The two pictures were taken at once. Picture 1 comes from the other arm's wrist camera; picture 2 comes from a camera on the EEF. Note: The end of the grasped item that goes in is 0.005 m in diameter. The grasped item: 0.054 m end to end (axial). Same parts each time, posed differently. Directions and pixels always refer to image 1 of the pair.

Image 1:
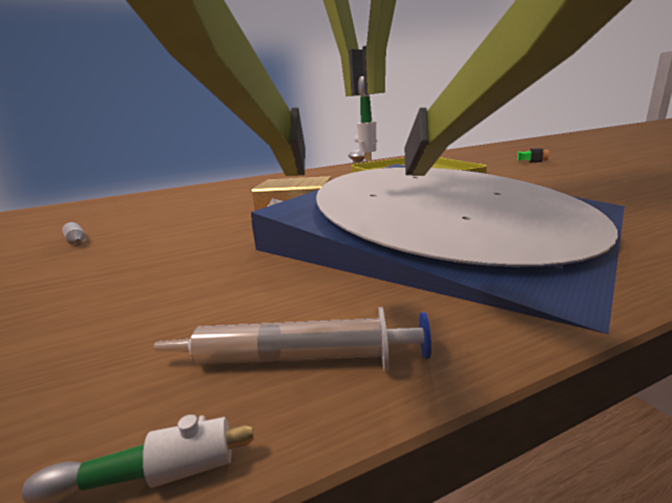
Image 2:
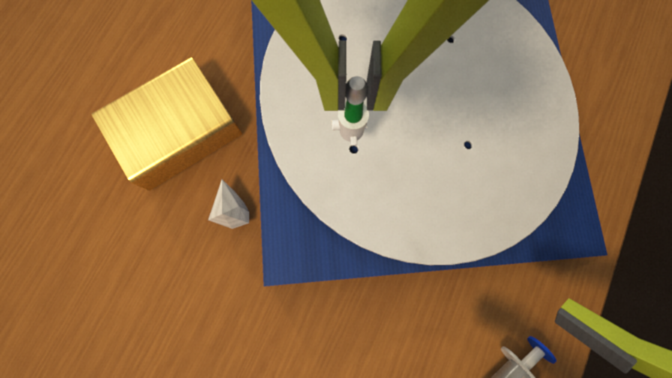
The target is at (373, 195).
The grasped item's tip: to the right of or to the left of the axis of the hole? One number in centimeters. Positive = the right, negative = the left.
-0.53
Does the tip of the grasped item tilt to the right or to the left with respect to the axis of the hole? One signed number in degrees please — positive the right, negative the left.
+7
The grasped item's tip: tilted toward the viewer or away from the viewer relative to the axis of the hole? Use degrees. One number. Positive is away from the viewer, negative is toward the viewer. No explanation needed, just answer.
-4
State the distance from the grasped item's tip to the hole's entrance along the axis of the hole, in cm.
2.33

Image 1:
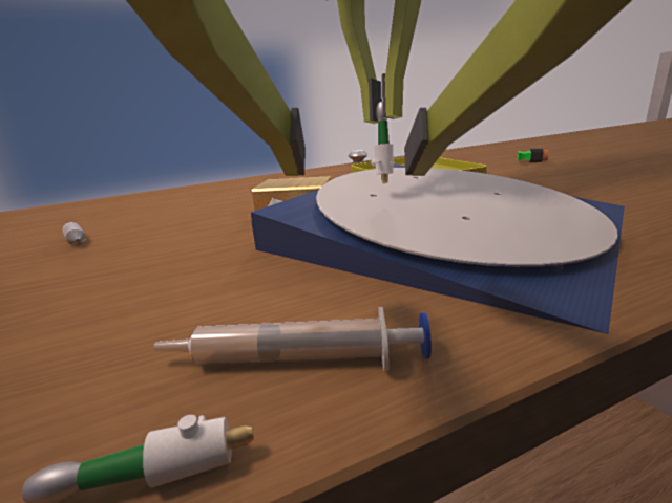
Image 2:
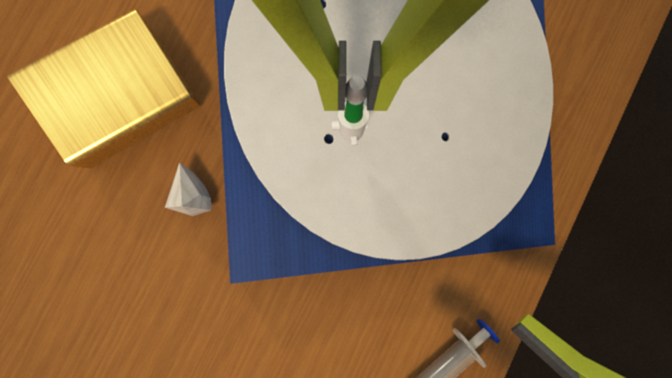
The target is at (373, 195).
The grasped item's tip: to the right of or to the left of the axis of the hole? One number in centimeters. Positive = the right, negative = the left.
+0.74
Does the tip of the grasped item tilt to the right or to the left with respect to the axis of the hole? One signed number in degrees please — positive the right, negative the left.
+7
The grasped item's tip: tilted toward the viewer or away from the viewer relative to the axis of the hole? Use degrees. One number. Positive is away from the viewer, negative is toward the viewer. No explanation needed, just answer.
-18
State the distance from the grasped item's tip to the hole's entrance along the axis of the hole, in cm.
1.02

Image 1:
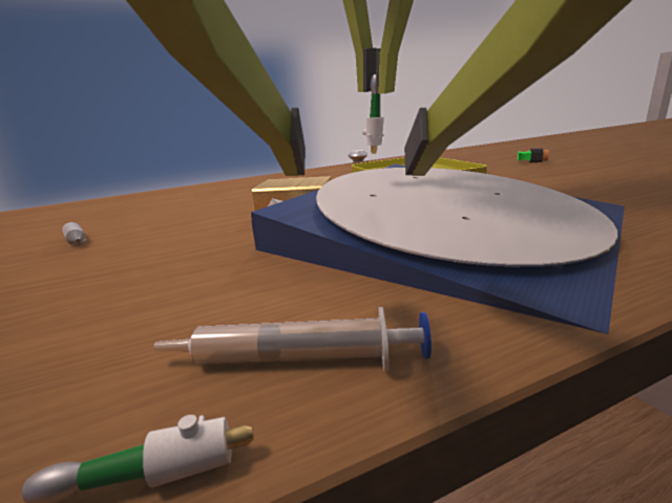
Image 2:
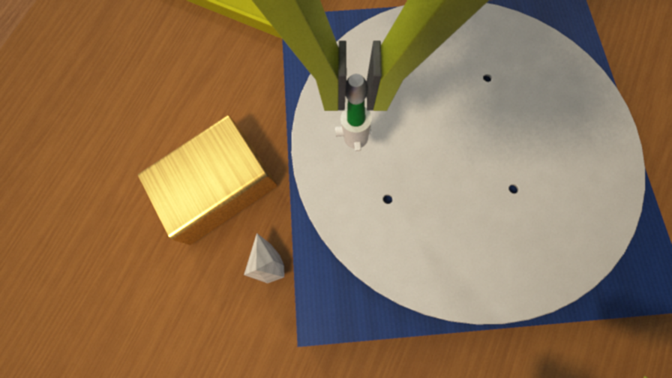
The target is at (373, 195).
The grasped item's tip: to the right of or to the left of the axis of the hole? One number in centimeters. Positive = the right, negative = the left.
-0.23
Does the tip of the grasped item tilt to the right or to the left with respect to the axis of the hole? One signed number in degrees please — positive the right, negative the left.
+2
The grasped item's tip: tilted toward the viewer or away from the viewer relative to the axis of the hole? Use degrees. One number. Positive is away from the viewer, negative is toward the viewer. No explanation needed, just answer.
-2
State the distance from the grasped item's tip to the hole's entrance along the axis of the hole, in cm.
2.40

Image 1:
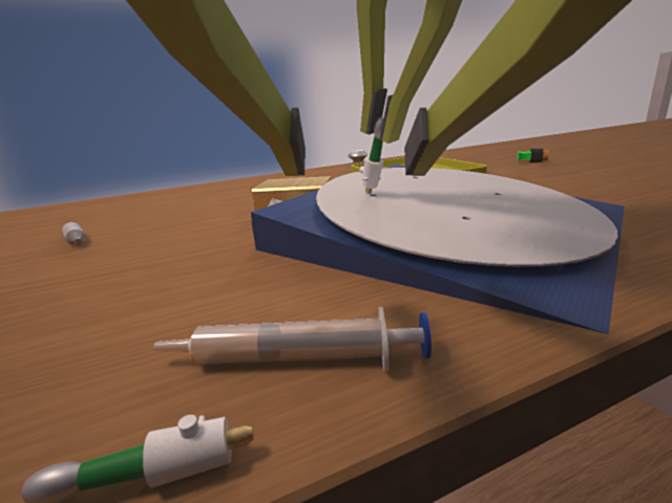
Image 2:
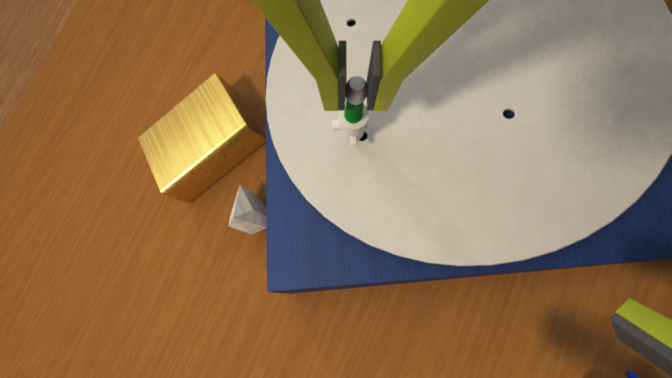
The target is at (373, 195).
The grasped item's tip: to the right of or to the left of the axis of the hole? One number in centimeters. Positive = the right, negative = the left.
-0.40
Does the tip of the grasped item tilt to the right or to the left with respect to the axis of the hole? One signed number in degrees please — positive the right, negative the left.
-6
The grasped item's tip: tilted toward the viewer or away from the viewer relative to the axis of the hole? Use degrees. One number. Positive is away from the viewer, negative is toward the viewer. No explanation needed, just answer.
+12
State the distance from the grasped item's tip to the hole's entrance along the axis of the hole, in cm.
0.05

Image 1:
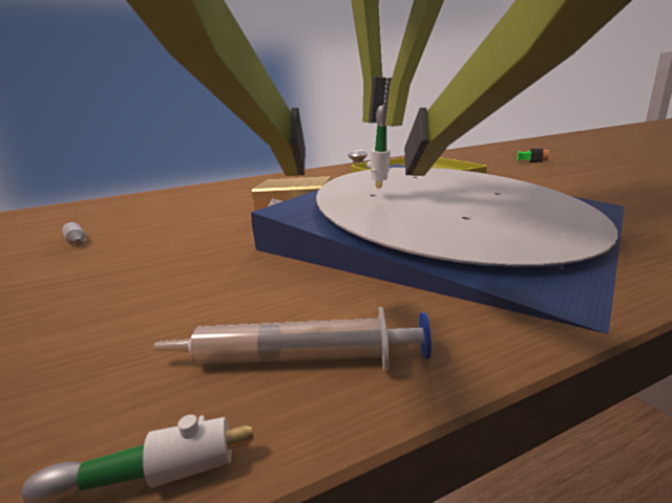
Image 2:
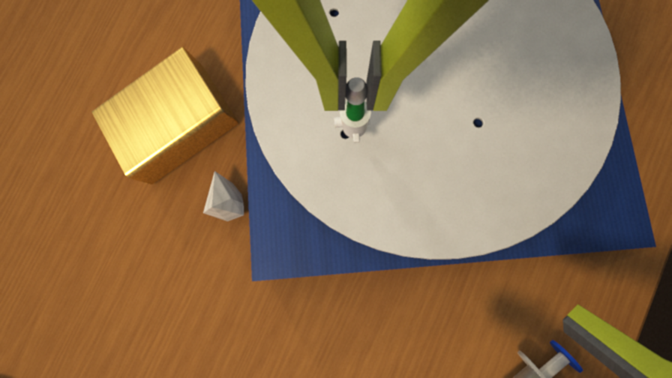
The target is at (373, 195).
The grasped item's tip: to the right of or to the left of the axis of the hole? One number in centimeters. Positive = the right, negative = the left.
+0.32
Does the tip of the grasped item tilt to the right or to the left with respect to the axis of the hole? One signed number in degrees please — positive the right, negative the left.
+2
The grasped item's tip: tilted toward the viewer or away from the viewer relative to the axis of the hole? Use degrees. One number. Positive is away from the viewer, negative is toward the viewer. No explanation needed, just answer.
+1
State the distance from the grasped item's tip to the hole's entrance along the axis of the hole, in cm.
0.65

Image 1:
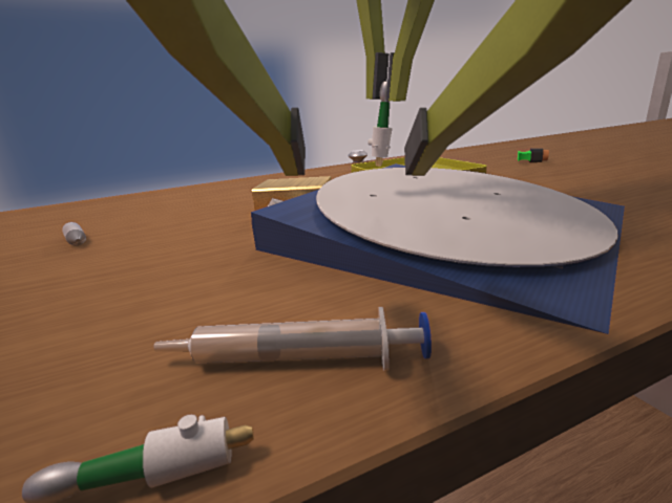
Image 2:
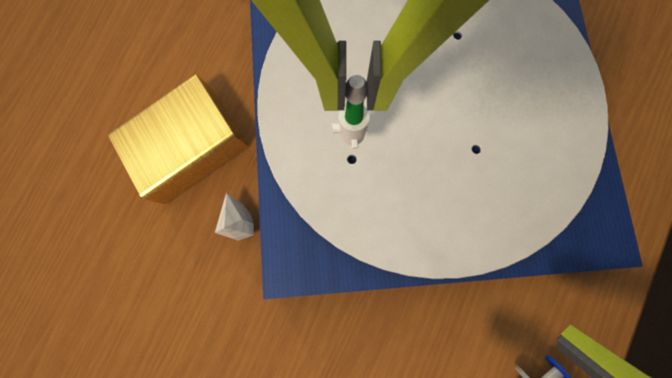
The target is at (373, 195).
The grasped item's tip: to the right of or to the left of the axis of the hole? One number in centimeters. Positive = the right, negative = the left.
+0.18
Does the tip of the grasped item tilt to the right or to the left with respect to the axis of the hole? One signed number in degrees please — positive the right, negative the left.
-1
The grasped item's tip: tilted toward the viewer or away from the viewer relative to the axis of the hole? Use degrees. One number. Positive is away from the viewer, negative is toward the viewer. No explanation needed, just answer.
-3
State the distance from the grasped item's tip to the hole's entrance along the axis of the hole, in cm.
2.04
